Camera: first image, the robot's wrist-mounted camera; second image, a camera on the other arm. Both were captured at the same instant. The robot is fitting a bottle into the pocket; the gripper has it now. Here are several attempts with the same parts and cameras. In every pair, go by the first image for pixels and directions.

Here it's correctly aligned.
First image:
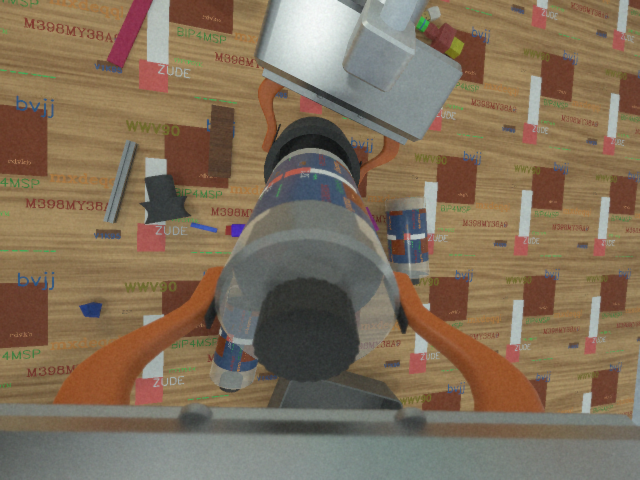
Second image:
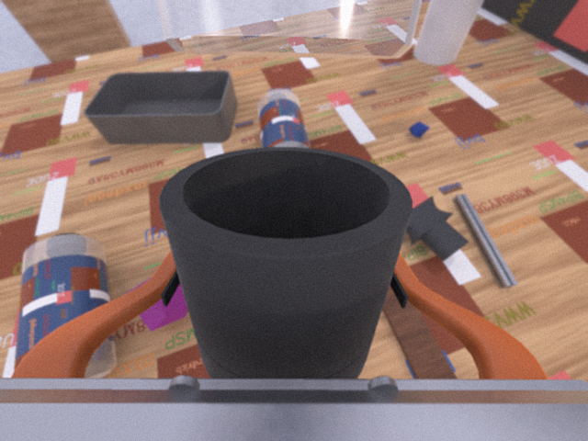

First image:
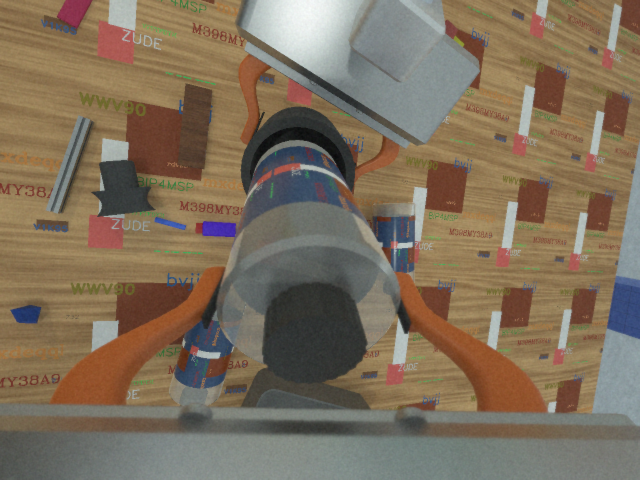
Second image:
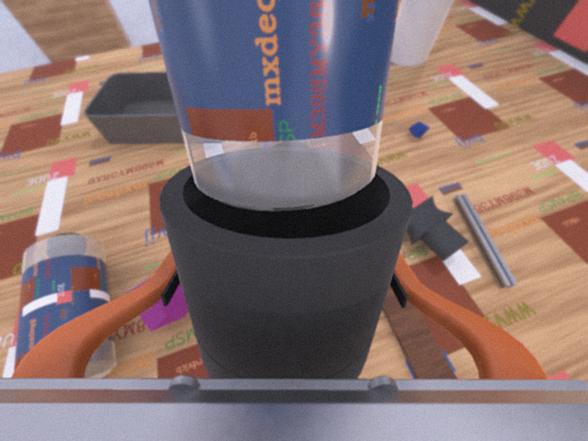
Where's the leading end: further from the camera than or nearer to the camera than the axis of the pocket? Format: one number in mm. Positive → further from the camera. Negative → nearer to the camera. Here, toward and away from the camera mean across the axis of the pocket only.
3.5
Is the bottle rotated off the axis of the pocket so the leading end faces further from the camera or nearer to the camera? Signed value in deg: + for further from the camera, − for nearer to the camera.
-2
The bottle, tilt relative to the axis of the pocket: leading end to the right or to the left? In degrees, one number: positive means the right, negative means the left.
-3
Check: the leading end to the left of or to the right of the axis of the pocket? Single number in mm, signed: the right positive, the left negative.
-0.8
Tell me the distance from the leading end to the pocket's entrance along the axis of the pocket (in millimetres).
1.8 mm

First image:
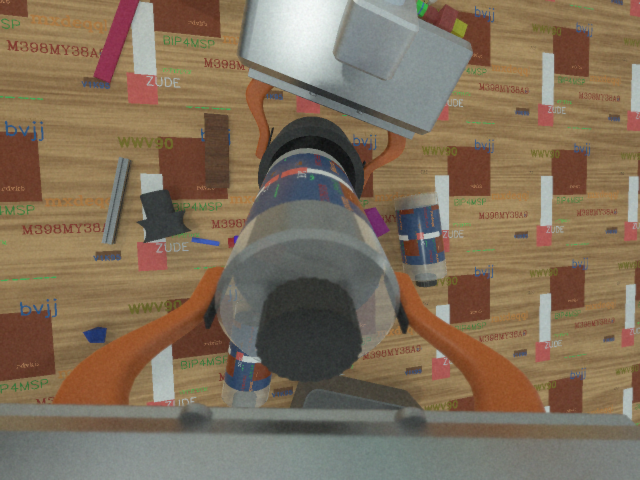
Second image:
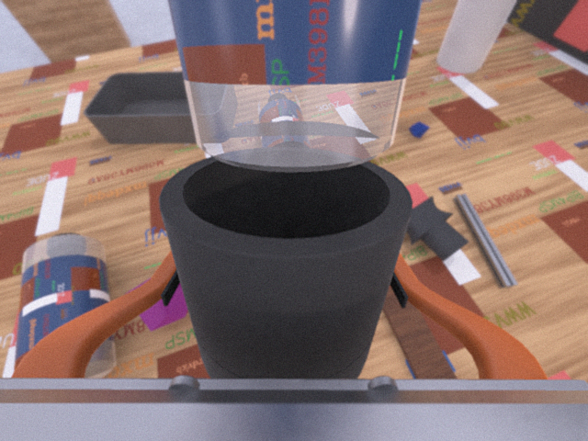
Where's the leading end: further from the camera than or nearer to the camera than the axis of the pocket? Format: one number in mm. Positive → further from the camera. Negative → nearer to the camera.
2.3
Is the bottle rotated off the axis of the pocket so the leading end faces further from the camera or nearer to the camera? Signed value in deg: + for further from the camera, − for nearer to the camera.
0
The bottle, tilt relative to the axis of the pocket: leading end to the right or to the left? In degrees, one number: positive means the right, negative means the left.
-2
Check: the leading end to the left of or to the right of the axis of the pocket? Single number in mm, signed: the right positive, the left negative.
-2.7
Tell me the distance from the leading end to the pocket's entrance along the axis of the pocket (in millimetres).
12.2 mm

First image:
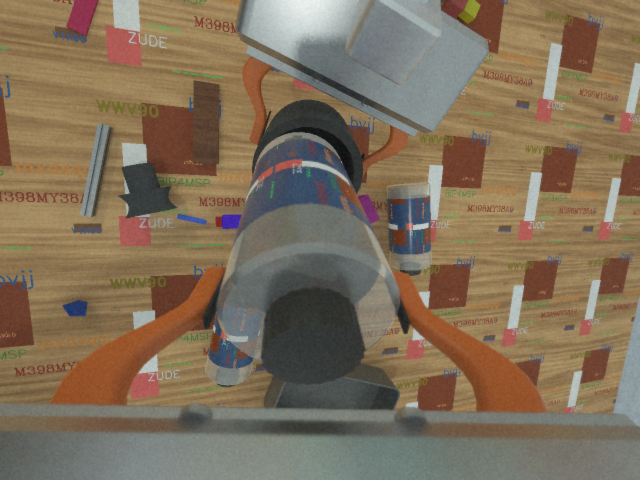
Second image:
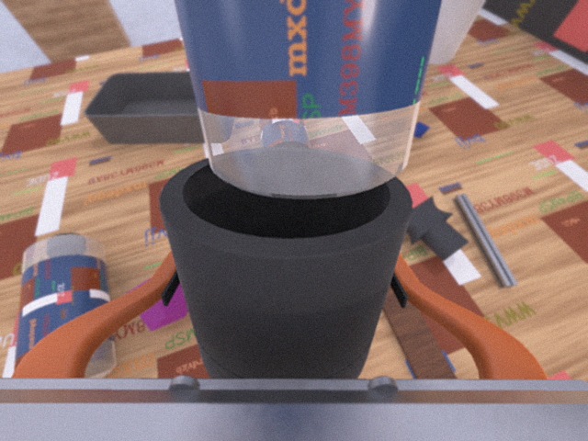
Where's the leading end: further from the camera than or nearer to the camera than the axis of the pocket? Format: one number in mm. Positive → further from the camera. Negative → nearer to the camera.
-2.0
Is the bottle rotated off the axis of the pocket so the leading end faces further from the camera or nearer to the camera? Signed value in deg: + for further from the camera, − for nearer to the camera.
0
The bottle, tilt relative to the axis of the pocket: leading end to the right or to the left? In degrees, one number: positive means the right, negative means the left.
-4
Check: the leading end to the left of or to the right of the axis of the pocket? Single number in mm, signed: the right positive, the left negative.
-5.4
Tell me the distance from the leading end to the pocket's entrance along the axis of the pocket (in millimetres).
7.6 mm

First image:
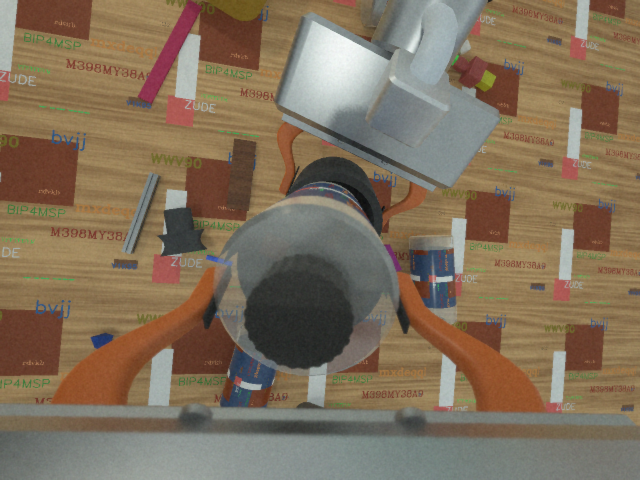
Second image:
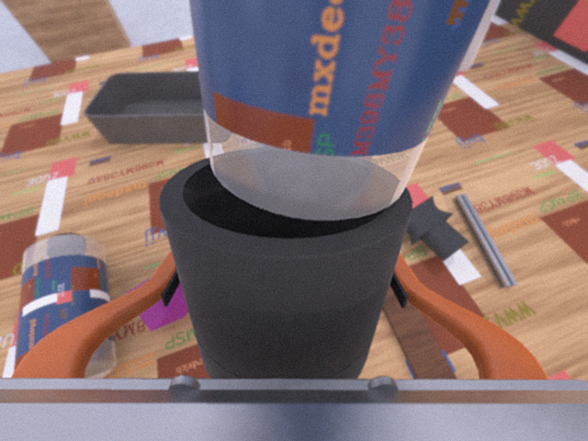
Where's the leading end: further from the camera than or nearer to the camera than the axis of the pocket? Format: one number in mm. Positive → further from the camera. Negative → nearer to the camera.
-3.0
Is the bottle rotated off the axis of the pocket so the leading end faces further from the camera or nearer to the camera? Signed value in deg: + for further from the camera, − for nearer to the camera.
10
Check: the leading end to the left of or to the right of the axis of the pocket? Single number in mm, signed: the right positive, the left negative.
-5.5
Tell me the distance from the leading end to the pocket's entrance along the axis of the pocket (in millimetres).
6.2 mm

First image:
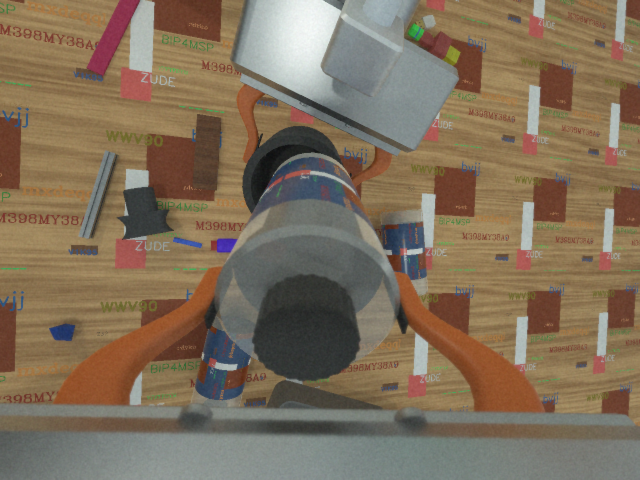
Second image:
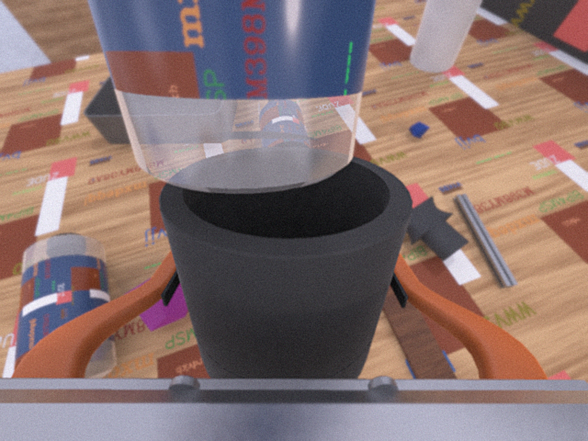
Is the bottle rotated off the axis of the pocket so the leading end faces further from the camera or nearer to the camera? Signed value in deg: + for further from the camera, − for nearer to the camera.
0
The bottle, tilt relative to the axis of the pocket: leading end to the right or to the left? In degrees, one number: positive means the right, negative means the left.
0
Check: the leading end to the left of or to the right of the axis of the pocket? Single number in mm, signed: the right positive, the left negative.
11.2
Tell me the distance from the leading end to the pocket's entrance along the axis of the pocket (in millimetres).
10.2 mm
